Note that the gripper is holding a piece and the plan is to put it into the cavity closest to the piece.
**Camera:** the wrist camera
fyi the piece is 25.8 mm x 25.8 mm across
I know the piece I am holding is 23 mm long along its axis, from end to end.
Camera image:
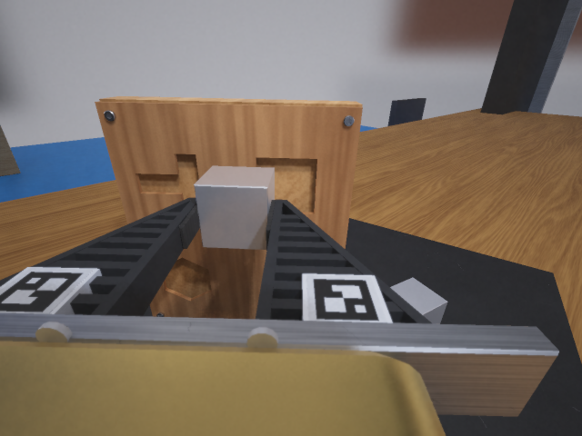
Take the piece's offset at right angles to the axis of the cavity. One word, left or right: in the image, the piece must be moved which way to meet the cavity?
right
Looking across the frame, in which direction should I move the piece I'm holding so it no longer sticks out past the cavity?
To the right.
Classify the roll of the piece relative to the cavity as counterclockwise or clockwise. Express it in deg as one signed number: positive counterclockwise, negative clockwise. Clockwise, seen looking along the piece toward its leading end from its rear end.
0
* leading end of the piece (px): (245, 195)
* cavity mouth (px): (286, 187)
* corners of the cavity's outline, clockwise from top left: (255, 157), (317, 158), (314, 214), (257, 212)
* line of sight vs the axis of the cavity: 21°
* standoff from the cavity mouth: 16 mm
